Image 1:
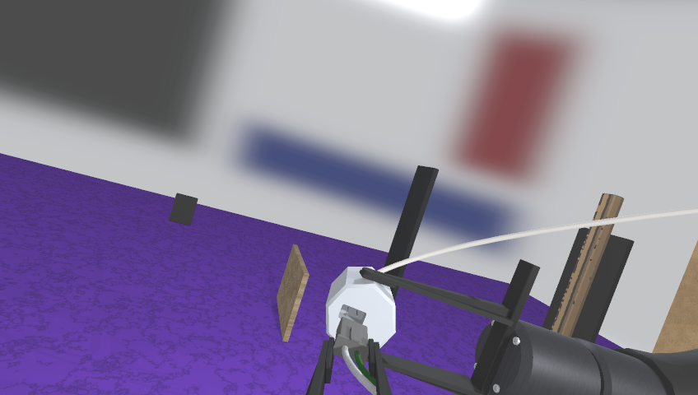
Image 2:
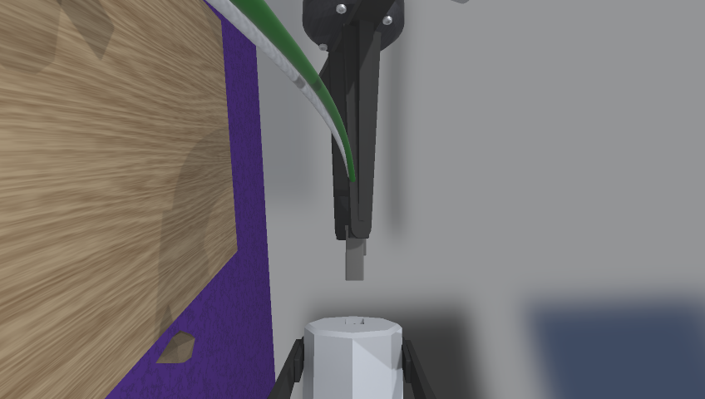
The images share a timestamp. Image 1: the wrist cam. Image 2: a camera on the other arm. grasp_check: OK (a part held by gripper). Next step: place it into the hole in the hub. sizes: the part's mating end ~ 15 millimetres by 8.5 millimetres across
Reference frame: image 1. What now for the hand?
It's lined up and straight, so push it straight in.
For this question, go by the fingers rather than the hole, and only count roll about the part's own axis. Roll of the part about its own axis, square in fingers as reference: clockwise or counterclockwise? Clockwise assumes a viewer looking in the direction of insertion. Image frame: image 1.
clockwise
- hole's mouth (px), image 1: (352, 315)
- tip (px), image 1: (351, 328)
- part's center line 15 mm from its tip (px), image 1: (351, 340)
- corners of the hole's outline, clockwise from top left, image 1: (342, 303), (367, 313), (361, 326), (337, 317)
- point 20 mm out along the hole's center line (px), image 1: (351, 328)
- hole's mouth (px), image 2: (354, 321)
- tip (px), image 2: (354, 279)
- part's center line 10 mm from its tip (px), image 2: (354, 258)
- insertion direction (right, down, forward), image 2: [0.00, 0.99, -0.16]
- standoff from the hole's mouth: 19 mm
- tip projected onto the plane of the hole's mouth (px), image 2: (354, 321)
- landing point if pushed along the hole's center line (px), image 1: (352, 315)
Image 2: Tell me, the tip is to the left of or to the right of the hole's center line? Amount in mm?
0 mm
